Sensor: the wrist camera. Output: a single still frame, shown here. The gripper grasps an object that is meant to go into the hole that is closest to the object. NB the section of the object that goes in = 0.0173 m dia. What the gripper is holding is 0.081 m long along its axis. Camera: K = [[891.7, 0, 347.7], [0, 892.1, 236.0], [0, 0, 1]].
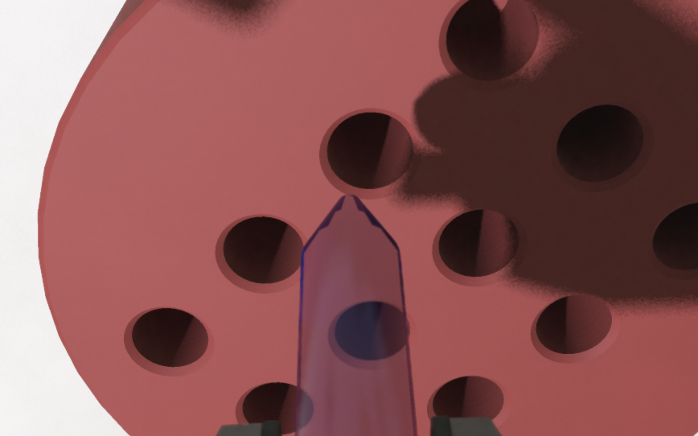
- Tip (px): (349, 203)
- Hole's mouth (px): (370, 155)
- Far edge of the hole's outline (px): (372, 192)
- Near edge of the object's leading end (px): (348, 194)
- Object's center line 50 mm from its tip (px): (355, 422)
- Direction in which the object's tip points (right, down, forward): [-0.02, -0.66, 0.75]
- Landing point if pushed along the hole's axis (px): (345, 111)
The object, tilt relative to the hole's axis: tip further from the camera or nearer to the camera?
Nearer
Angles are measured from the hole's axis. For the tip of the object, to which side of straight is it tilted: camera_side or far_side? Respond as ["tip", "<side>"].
["tip", "camera_side"]
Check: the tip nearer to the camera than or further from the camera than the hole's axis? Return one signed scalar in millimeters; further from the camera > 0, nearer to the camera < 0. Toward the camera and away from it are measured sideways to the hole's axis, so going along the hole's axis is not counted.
-11
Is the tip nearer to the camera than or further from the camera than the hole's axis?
Nearer
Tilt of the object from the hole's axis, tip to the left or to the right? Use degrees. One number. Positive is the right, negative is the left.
0.8
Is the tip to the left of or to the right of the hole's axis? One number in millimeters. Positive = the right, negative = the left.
-5
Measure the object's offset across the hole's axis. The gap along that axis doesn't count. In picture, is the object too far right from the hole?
No
